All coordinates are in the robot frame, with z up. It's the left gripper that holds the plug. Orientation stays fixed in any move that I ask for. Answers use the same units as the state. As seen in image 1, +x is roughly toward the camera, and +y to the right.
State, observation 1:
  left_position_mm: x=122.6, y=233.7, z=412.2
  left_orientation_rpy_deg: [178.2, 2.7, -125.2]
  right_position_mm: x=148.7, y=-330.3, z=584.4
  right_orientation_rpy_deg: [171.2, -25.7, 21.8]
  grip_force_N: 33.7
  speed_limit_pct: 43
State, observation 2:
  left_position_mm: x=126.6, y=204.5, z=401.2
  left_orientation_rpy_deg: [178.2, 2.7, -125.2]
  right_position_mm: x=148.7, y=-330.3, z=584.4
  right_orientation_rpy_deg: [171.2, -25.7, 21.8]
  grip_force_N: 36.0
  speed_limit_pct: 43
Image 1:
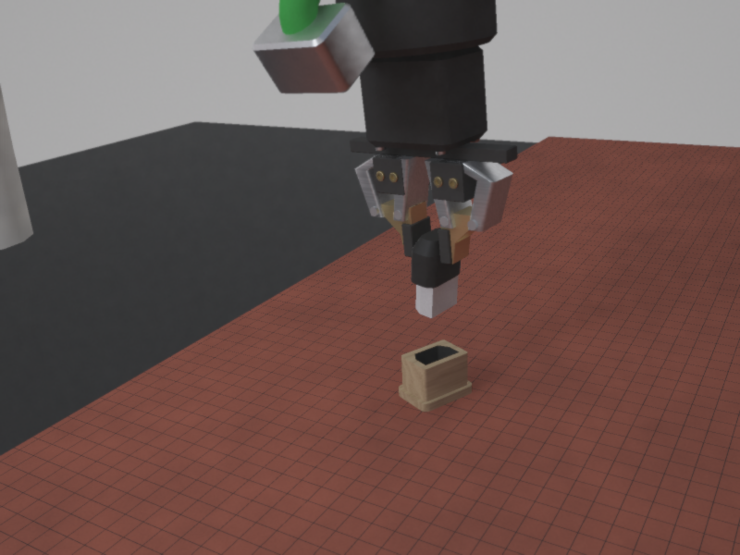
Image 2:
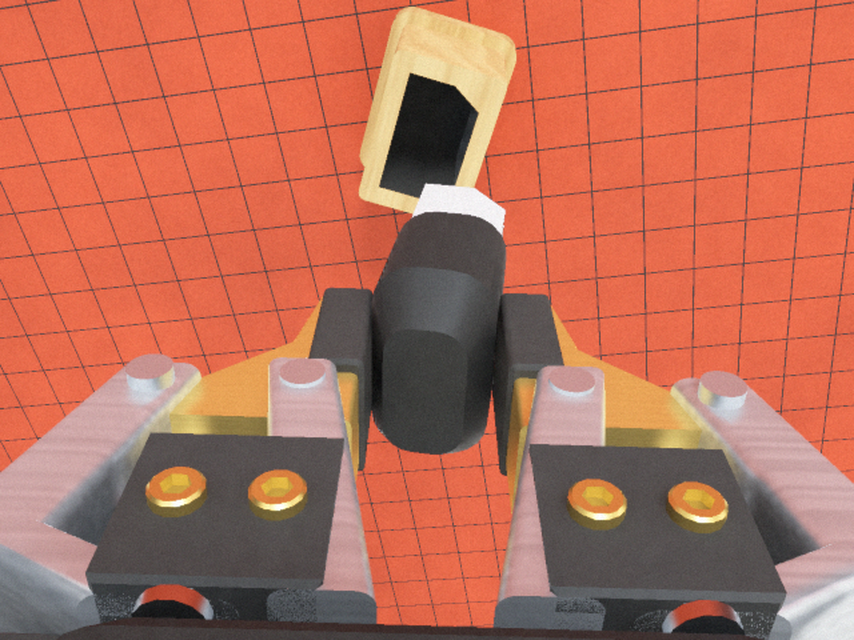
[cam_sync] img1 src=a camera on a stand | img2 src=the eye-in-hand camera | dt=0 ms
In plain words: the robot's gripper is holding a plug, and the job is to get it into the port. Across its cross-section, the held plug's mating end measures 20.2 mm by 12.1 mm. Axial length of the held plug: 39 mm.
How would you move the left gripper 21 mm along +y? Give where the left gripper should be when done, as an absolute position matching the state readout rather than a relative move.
x=126.6, y=225.5, z=401.2

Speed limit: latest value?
43%

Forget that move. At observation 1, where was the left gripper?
x=122.6, y=233.7, z=412.2

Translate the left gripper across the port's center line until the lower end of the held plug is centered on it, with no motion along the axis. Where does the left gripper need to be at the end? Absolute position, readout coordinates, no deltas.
x=137.9, y=204.4, z=401.2
